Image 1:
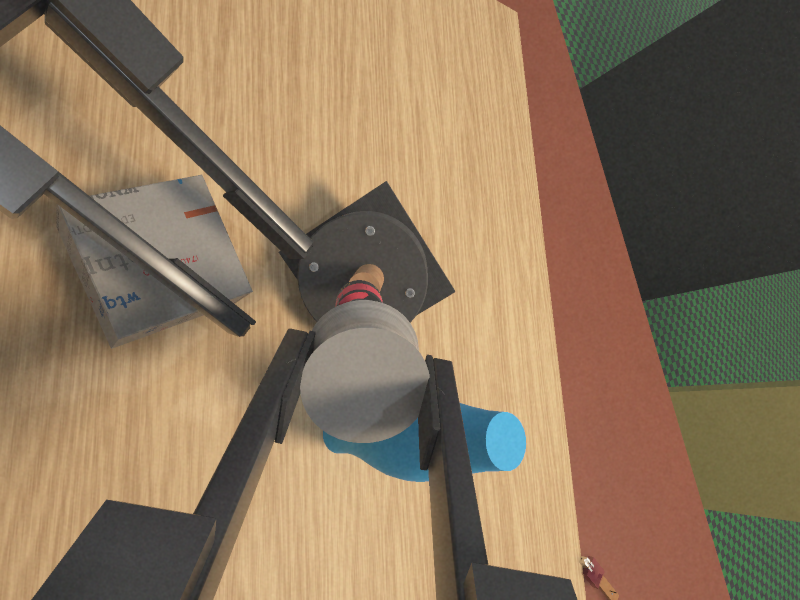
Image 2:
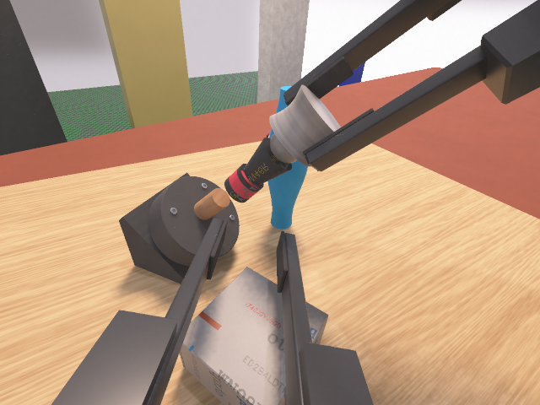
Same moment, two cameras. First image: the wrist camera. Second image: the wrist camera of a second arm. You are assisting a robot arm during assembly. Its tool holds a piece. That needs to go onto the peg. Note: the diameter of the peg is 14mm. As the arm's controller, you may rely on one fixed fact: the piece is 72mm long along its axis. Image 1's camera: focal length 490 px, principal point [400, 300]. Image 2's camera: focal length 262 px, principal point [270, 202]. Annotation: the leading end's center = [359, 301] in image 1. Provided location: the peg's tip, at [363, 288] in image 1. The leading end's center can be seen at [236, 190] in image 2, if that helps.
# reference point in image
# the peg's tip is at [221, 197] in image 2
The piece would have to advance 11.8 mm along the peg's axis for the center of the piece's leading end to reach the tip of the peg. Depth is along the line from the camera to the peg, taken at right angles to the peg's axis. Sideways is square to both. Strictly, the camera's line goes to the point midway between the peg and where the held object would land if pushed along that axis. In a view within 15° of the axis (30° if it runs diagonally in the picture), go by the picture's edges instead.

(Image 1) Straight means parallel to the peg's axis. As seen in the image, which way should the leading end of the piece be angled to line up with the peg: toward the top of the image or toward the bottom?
bottom

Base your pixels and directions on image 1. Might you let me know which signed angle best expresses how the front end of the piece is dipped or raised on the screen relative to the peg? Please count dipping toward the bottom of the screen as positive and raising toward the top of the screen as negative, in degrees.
-6°

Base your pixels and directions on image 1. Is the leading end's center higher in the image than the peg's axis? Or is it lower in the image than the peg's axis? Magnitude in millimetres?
lower, 3.2 mm

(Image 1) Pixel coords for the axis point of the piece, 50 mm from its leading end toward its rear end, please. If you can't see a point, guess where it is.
[363, 354]

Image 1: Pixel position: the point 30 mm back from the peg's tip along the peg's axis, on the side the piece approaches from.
[354, 305]

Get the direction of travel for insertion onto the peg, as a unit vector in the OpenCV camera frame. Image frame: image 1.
[0.04, -0.23, 0.97]

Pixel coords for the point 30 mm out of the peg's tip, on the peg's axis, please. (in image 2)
[250, 176]

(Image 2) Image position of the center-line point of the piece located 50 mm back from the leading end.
[293, 139]

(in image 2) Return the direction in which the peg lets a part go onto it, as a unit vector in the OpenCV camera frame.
[-0.69, 0.41, 0.60]

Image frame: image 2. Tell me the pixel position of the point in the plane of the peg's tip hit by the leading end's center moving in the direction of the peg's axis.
[225, 198]

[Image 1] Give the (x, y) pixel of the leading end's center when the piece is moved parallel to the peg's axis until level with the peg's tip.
[362, 295]

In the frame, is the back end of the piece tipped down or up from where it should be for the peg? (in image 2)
up

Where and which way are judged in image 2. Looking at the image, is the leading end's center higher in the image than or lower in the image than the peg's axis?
lower
